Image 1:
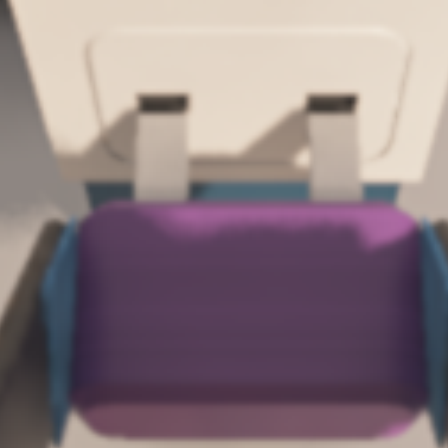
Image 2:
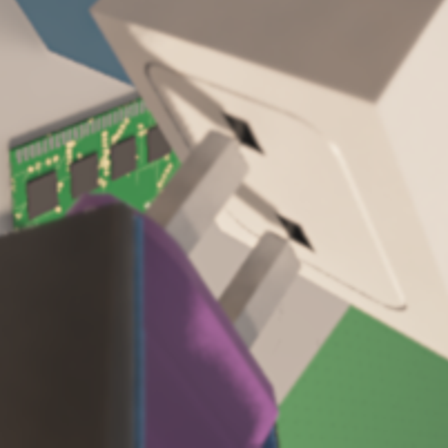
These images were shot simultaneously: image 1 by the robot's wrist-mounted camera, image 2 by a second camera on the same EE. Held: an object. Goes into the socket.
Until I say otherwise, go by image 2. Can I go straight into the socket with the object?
Yes. It's lined up and straight, so slide it straight in.
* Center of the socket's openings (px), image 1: (247, 103)
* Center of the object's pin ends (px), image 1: (248, 119)
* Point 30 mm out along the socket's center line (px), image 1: (247, 316)
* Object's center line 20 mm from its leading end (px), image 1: (248, 259)
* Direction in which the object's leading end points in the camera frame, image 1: [0.00, -0.92, 0.39]
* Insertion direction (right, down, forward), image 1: [0.00, -0.92, 0.39]
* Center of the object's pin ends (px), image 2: (260, 199)
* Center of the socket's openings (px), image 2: (270, 185)
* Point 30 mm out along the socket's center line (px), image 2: (129, 386)
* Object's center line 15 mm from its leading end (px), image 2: (193, 294)
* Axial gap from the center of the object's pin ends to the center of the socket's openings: 2.4 mm
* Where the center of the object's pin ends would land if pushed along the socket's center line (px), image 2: (269, 185)
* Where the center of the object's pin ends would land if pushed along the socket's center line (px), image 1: (248, 103)
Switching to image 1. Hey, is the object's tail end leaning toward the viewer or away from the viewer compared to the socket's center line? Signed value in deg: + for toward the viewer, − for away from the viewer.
0
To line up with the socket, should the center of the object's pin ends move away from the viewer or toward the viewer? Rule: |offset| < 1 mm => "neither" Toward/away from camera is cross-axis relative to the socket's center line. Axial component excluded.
neither
